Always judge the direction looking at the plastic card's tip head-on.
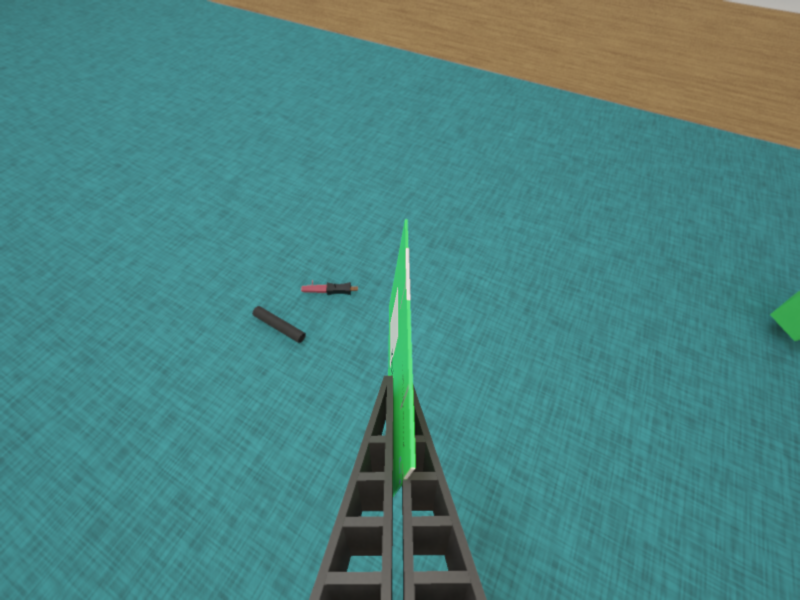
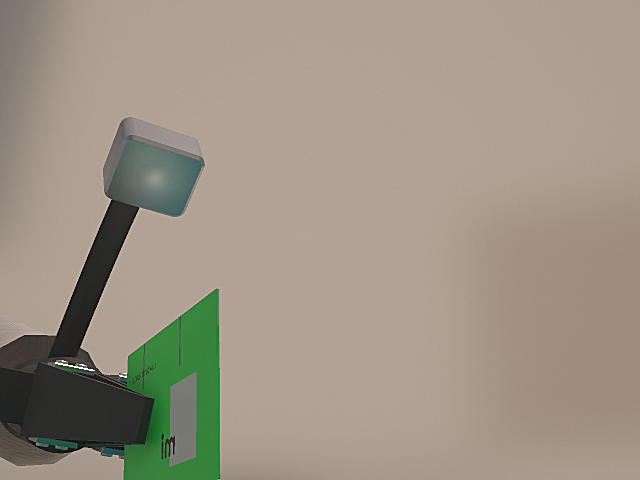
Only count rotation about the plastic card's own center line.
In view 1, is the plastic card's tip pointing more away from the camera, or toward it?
away
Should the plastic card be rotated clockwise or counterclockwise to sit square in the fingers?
clockwise
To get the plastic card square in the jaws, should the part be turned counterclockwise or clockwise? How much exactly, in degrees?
clockwise, 7°
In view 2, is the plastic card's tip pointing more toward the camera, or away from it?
toward
